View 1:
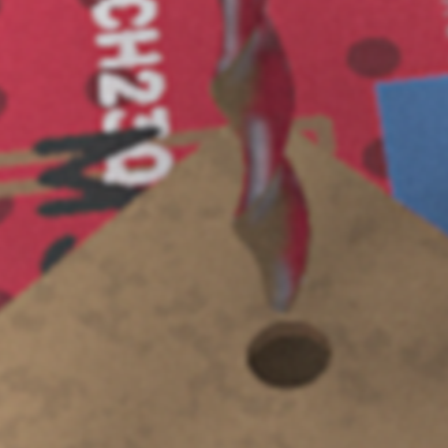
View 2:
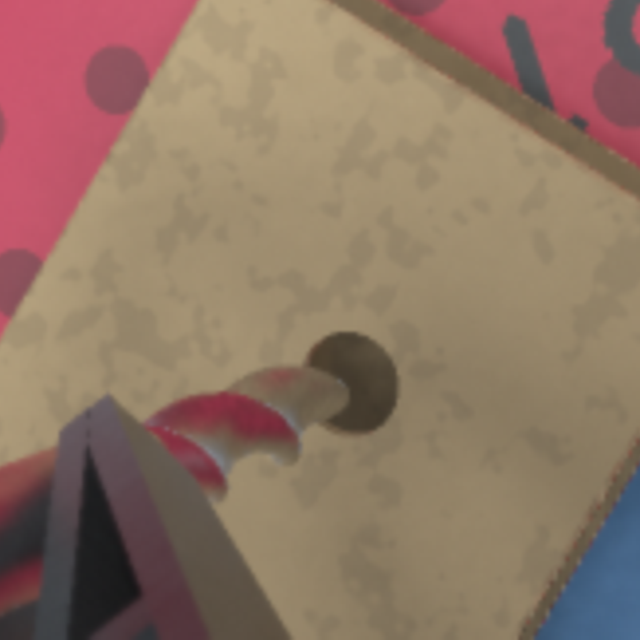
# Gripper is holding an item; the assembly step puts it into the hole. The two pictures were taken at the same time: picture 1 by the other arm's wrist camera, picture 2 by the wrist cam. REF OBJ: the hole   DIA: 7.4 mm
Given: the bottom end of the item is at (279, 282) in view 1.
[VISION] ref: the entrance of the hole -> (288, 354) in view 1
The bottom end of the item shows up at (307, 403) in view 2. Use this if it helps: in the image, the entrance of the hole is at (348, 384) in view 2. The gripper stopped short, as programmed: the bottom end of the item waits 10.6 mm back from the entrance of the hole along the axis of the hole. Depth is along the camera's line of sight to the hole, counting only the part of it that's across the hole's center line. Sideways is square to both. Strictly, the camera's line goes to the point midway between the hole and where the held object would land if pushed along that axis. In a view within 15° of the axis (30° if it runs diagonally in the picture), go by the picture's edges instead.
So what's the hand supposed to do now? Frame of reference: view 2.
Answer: It's lined up and straight, so guide it straight in.

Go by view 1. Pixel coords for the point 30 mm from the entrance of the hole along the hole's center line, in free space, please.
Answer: (255, 125)

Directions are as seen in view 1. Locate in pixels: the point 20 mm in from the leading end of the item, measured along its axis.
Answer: (256, 122)

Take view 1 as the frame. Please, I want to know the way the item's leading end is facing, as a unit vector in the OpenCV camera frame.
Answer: [-0.01, 0.53, 0.85]

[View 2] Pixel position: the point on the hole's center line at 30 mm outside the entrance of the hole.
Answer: (227, 437)

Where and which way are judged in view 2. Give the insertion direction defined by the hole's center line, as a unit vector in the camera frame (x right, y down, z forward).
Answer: [0.35, 0.13, 0.93]

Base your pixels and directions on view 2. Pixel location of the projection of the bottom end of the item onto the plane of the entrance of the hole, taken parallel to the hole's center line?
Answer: (345, 386)

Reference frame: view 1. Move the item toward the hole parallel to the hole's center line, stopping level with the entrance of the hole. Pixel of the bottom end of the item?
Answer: (290, 357)
